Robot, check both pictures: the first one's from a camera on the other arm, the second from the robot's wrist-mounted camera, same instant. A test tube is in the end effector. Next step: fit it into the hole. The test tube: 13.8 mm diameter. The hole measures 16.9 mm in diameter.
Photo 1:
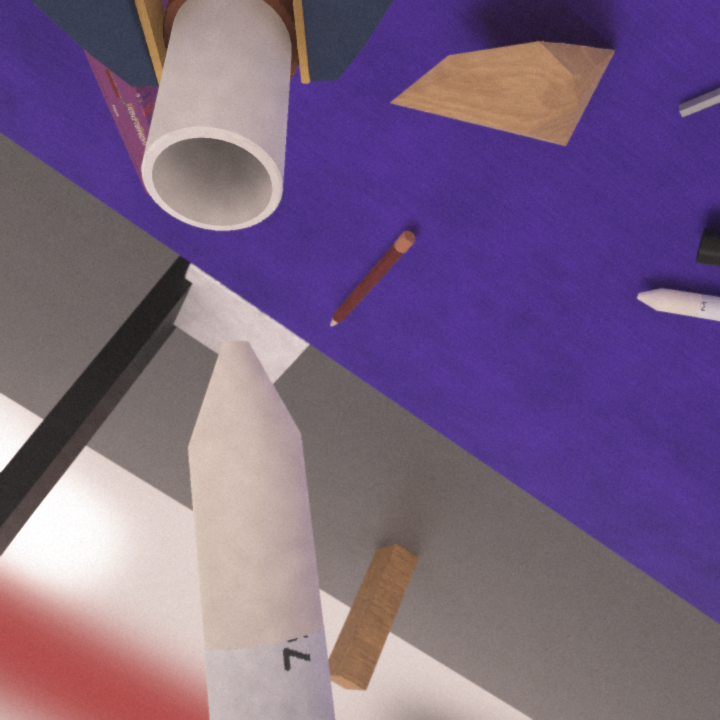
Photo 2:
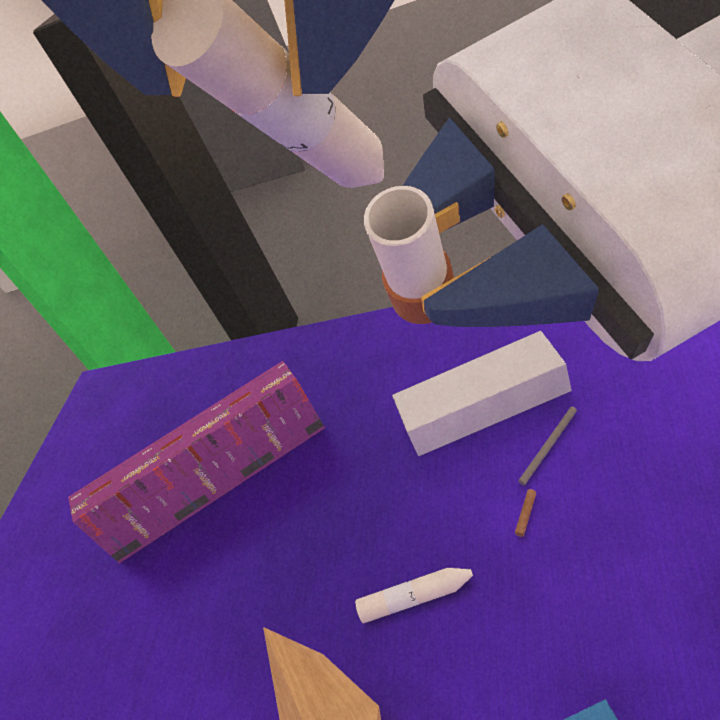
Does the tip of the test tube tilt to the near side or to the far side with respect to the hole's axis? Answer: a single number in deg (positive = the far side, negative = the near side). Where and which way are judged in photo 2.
12

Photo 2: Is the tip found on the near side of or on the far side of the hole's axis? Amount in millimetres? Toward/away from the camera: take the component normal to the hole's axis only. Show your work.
Photo 2: tip at [377, 176], hole at [397, 214]
Photo 1: tip at [235, 344], hole at [213, 185]
Let g be the gap along the axis, d the offset away from photo 2's camera, and s the offset to the right in photo 2
s ≈ -1.8 mm
In photo 2 it looks 10.3 mm out along the axis: 0.58 g + 0.81 d + 0.01 s = 10.3
In photo 1 it looks 5.5 mm across the axis (right is positive): -1.0 d - 0.05 s = 5.5
Solving: g = 25.3 mm, d = -5.4 mm
So: 5.4 mm to the near side

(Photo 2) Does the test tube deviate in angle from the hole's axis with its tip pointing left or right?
Right
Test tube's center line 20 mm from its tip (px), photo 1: [251, 503]
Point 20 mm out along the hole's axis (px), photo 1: [197, 297]
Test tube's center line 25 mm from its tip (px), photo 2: [328, 136]
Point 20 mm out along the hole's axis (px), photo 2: [383, 170]
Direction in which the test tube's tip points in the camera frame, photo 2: [0.44, 0.09, 0.90]
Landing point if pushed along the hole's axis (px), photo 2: [396, 232]
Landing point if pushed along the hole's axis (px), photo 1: [249, 200]

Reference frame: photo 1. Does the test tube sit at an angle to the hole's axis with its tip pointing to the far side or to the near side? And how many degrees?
16° to the near side

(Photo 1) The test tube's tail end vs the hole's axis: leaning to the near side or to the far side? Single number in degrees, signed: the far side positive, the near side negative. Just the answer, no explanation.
16
